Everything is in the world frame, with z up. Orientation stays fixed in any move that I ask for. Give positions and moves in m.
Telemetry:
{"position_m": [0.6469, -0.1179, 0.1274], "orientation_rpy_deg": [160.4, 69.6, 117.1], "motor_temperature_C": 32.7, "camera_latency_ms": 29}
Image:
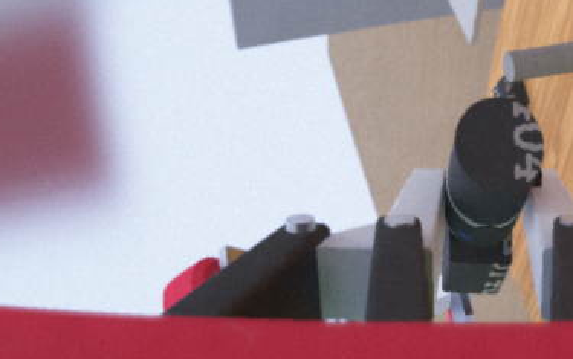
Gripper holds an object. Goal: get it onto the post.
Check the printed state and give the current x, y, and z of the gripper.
[0.6469, -0.1179, 0.1274]
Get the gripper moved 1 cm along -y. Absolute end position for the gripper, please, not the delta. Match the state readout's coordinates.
[0.6469, -0.1279, 0.1274]
